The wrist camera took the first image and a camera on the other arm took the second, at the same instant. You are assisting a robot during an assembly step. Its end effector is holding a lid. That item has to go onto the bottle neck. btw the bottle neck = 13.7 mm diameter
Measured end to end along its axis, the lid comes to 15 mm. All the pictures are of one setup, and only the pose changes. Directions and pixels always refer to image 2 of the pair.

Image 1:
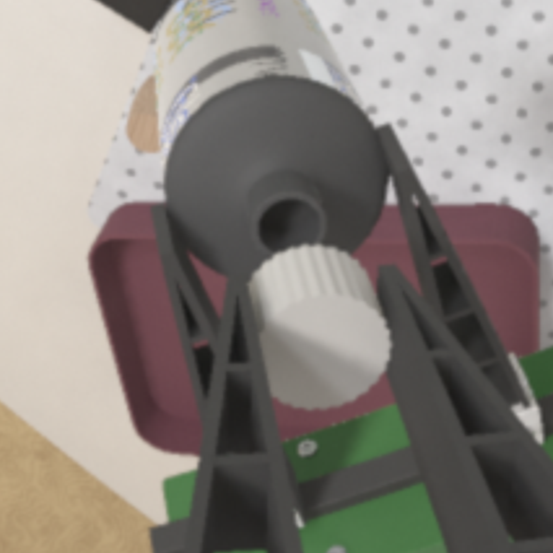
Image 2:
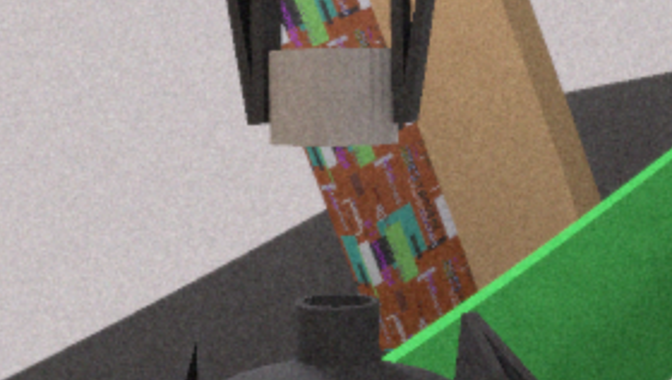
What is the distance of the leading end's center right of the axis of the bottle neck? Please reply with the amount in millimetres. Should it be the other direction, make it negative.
0

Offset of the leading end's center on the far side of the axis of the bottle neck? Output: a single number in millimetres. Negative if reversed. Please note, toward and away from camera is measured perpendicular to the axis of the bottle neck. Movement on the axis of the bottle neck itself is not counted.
0

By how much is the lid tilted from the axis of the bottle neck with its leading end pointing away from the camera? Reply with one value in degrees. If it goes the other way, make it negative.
0.2

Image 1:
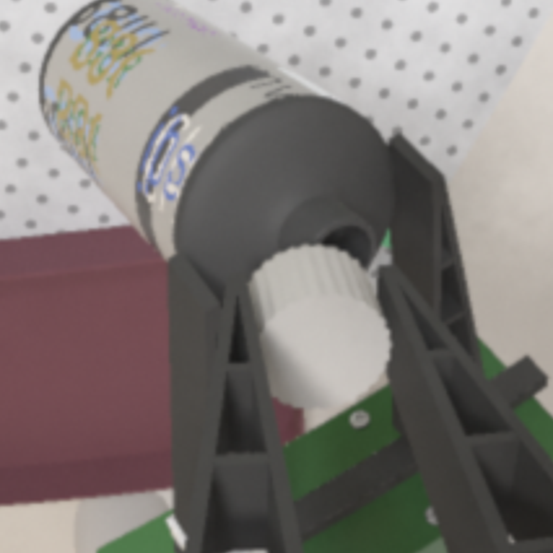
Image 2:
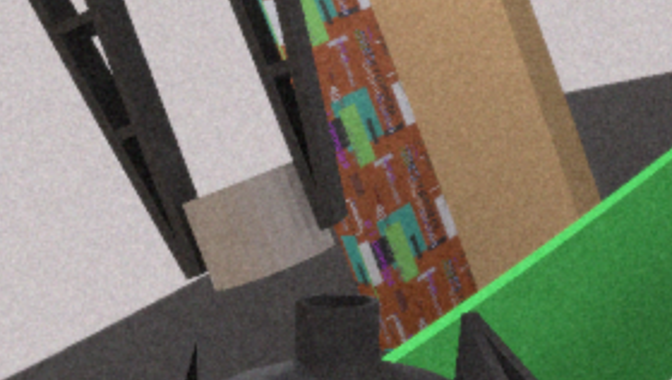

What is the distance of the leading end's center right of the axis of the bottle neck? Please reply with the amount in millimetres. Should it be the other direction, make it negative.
-10

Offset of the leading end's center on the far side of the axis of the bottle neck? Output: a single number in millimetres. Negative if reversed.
-1

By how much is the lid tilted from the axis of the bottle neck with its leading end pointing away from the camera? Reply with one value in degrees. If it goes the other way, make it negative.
-3.4

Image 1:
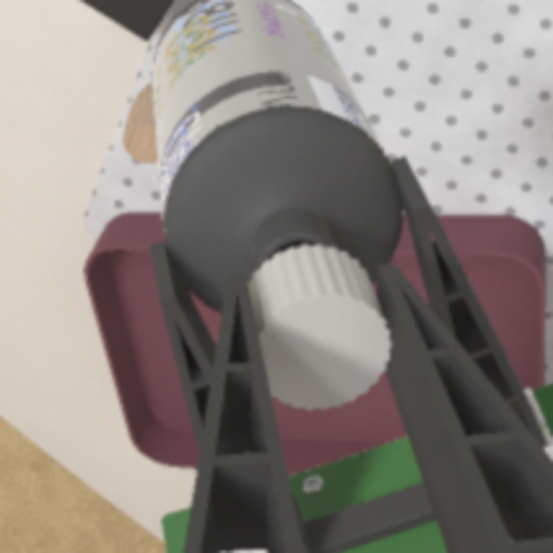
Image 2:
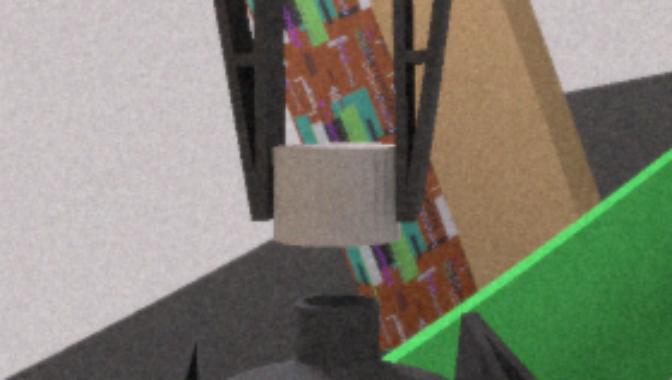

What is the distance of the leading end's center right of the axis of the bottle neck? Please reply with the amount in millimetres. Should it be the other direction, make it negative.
0

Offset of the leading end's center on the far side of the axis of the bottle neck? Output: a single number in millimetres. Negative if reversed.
0

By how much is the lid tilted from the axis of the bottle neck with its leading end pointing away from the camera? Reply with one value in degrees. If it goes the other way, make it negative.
0.0

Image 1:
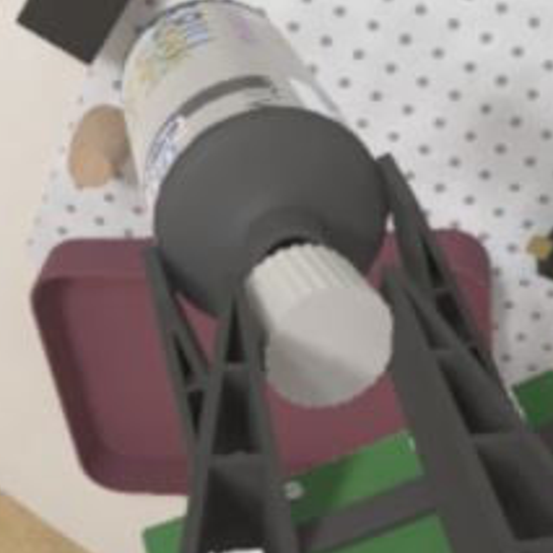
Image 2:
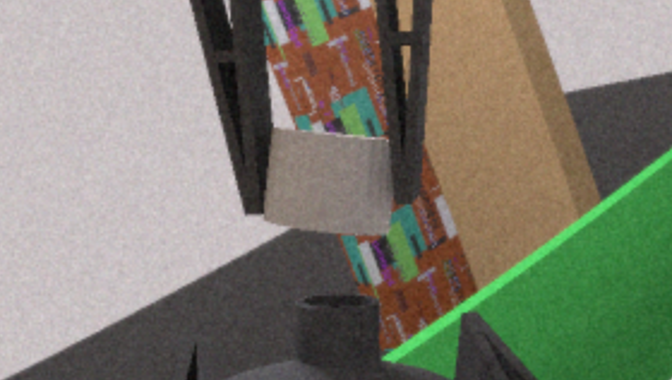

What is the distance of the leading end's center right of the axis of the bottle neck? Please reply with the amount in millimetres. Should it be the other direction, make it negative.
-2

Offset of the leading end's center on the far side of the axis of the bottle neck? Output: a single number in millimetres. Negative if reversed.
0

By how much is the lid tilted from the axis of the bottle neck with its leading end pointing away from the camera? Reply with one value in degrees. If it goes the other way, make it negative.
-1.2

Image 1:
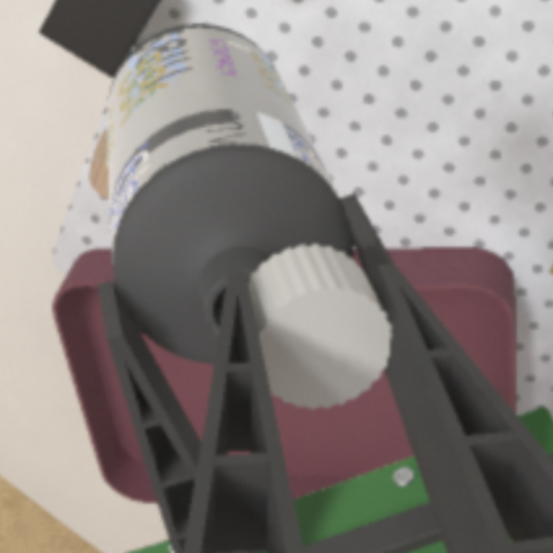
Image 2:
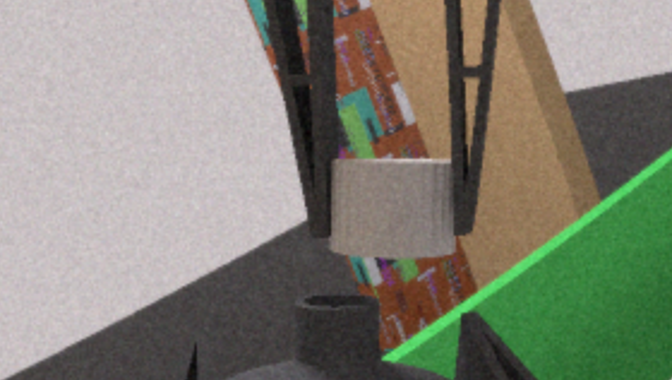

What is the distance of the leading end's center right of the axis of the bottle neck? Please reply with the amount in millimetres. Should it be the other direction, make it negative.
9

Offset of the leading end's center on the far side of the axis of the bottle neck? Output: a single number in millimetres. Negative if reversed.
3

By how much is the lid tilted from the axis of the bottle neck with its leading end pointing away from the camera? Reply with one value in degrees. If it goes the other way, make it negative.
-1.5
